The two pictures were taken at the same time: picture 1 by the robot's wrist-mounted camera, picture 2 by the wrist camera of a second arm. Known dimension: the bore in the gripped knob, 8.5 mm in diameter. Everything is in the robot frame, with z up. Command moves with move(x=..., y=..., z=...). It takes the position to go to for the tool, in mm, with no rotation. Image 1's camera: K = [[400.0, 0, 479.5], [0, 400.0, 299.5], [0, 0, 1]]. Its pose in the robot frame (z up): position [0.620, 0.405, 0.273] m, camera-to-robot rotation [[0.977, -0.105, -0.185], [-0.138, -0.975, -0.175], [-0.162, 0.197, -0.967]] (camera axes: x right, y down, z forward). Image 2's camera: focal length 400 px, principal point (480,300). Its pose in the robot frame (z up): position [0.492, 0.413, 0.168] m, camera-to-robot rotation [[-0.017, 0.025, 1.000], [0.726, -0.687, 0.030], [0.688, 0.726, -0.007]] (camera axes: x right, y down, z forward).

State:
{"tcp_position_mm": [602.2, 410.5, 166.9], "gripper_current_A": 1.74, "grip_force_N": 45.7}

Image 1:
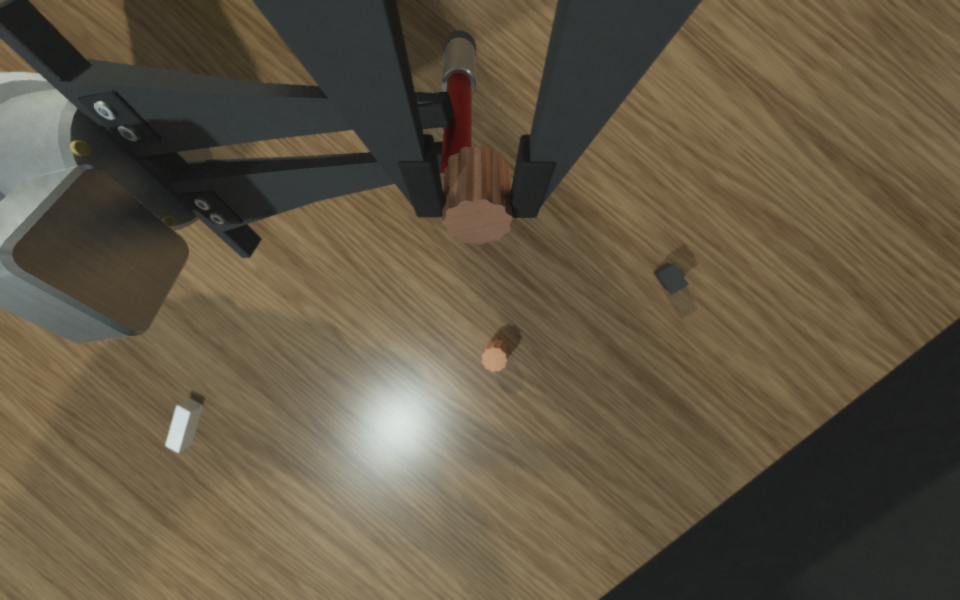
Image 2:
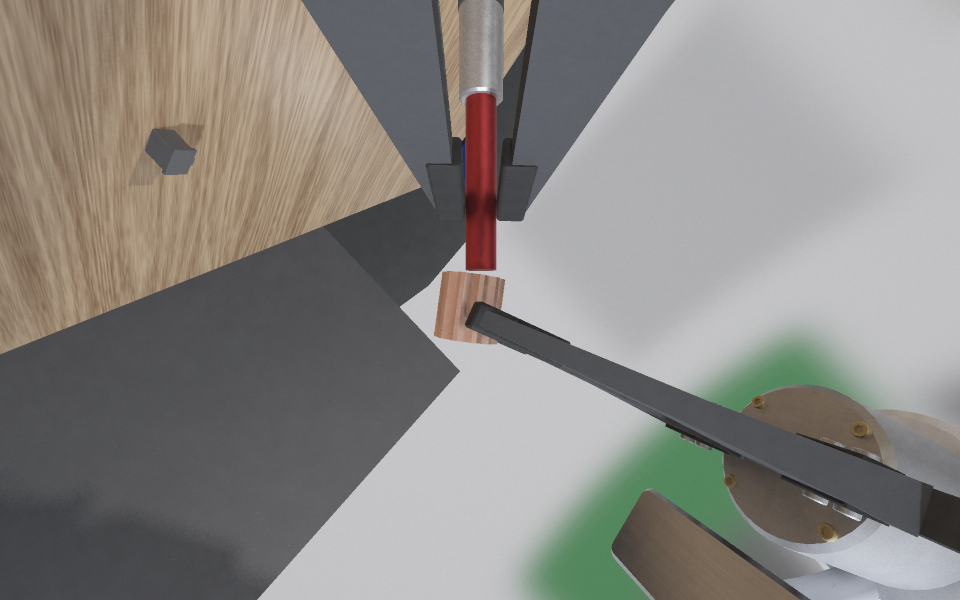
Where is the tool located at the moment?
[602.2, 410.5, 166.9]

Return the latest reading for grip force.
45.7 N
